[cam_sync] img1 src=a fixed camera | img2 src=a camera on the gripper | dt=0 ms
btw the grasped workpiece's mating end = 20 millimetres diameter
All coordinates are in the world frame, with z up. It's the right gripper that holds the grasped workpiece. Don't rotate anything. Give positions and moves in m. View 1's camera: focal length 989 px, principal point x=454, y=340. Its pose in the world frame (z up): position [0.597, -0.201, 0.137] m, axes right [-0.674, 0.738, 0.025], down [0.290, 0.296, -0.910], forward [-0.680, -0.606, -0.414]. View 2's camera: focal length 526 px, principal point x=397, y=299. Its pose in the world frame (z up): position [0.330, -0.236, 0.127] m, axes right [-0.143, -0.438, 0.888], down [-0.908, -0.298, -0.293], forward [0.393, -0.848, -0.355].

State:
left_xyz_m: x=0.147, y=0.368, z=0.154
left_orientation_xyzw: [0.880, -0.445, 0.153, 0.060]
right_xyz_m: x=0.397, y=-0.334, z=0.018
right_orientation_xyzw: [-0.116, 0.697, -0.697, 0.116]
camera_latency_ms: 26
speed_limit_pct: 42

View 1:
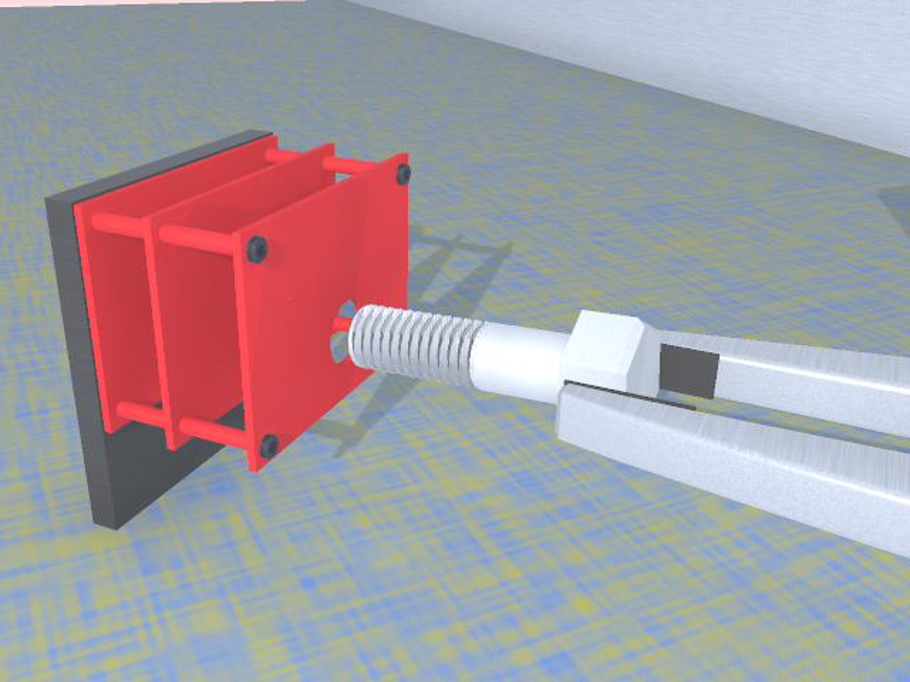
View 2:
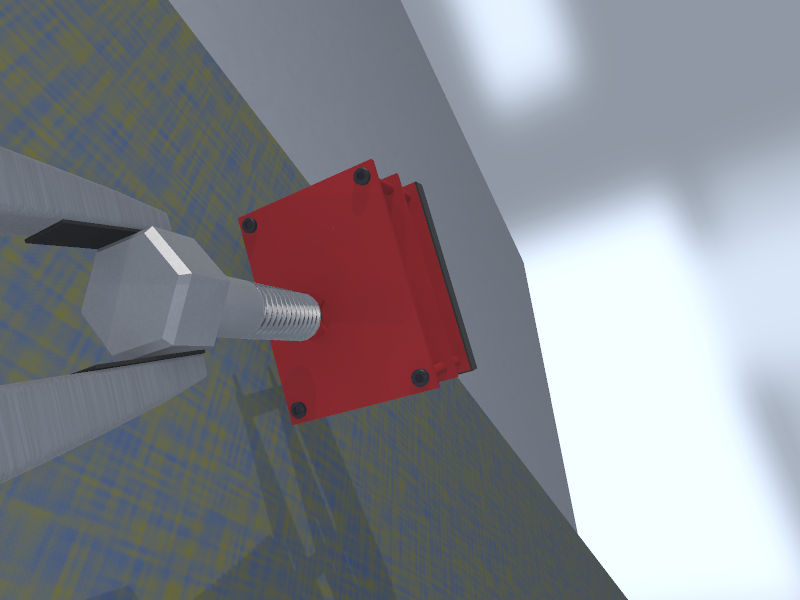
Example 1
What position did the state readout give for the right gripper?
x=0.397, y=-0.334, z=0.018
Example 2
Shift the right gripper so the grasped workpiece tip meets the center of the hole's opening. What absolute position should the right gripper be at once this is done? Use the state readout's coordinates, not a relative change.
x=0.399, y=-0.340, z=0.018
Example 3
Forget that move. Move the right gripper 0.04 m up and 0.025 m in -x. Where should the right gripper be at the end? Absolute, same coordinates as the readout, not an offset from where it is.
x=0.372, y=-0.334, z=0.058
